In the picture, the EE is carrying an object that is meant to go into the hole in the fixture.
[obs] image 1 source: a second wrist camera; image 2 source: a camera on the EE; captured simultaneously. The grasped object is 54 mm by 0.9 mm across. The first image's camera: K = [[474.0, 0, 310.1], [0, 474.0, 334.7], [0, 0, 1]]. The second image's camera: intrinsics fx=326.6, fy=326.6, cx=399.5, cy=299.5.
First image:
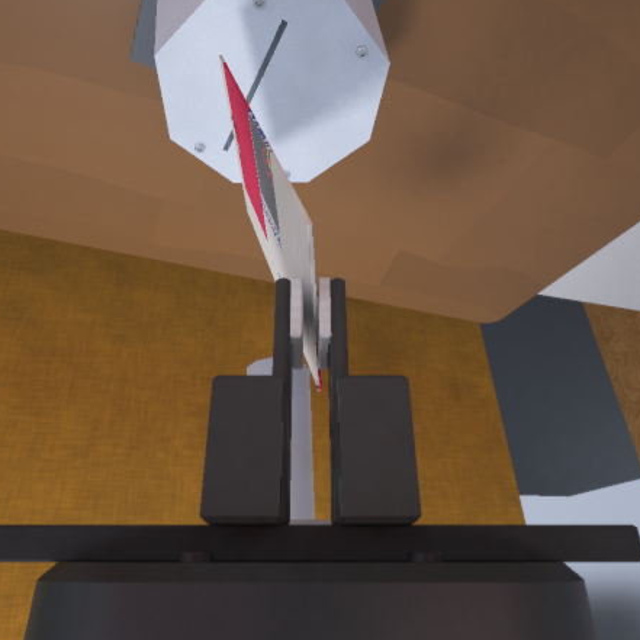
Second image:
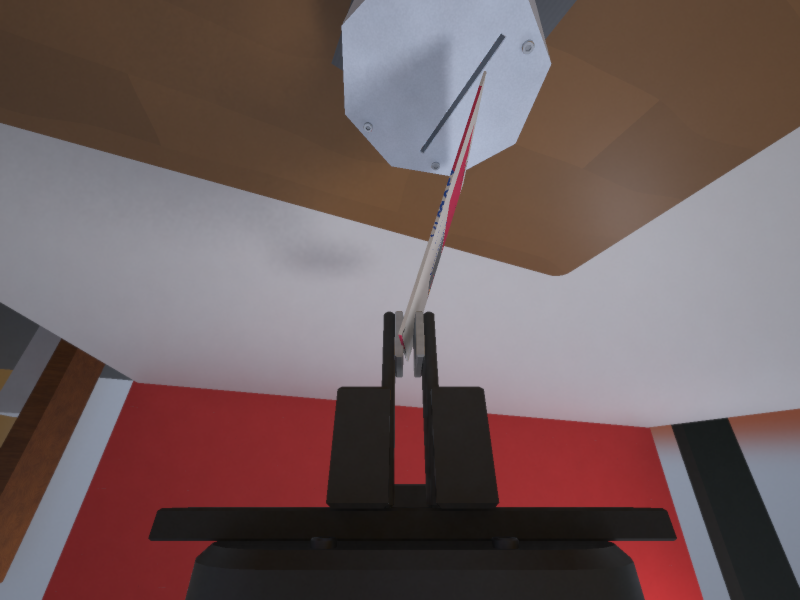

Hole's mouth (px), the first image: (251, 94)
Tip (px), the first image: (236, 143)
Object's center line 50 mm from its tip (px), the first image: (274, 230)
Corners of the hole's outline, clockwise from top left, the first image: (281, 21), (287, 24), (228, 150), (223, 149)
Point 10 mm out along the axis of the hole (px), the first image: (253, 113)
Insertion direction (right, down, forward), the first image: [-0.11, -0.89, 0.44]
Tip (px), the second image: (471, 138)
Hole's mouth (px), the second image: (456, 103)
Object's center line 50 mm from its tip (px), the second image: (435, 251)
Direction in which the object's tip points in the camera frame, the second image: [0.31, -0.91, 0.26]
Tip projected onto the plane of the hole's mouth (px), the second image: (471, 104)
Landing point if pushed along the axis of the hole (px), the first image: (233, 95)

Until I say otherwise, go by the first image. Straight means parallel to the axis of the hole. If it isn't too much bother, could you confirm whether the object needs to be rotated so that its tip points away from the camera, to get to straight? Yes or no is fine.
No

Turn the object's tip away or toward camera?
toward

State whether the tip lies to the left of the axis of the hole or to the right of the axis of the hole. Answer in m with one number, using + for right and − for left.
-0.0066

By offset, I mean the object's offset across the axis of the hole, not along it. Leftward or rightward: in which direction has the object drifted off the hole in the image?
Leftward

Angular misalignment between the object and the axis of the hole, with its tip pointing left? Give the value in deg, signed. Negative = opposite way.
+11

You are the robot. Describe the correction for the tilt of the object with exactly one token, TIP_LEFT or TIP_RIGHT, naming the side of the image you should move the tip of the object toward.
TIP_RIGHT

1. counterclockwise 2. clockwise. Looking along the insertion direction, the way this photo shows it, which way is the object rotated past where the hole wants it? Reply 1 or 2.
1

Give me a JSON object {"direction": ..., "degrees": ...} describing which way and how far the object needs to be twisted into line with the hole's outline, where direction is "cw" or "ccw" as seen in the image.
{"direction": "cw", "degrees": 29}
